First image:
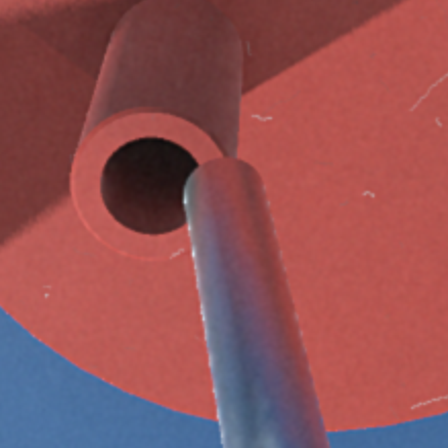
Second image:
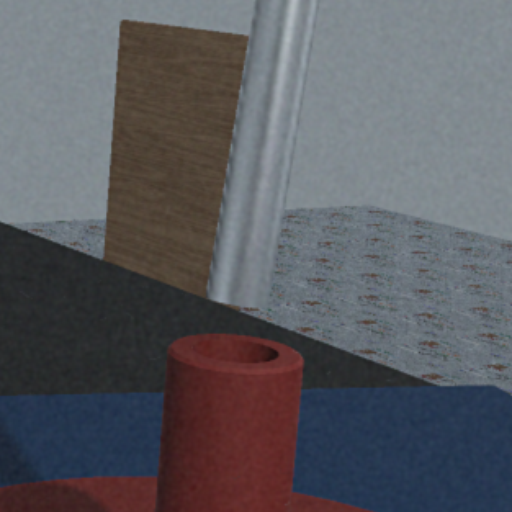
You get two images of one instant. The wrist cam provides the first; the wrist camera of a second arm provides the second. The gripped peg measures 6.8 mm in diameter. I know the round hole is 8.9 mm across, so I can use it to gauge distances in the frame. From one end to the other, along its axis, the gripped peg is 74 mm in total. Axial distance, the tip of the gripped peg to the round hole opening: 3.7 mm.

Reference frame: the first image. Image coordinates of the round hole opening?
[152, 186]
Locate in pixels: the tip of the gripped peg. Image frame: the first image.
[224, 194]
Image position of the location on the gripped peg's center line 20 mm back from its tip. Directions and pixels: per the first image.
[248, 313]
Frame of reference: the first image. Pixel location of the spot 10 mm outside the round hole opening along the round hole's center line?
[143, 232]
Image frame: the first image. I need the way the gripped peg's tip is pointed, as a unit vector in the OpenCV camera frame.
[-0.10, -0.40, 0.91]
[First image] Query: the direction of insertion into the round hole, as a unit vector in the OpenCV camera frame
[0.02, -0.33, 0.94]
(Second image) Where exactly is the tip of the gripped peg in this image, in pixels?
[236, 302]
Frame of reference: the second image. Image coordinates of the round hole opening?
[235, 350]
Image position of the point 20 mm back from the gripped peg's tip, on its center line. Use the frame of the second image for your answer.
[267, 116]
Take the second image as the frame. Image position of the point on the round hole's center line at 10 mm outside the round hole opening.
[243, 255]
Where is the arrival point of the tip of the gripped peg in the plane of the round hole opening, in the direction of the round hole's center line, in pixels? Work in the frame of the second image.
[234, 335]
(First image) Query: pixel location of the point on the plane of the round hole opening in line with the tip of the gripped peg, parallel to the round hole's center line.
[225, 178]
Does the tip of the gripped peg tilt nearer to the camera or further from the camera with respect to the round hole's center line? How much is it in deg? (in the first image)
Nearer, 3.3°
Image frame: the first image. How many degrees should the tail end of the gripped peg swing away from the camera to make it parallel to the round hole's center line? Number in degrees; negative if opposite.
-3.3
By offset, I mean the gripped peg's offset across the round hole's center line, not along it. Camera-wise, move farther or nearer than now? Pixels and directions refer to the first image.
Farther
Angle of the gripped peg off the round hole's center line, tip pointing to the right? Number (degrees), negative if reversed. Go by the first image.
-7.3
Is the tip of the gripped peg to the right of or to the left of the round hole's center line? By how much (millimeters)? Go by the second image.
Left, 0.3 mm
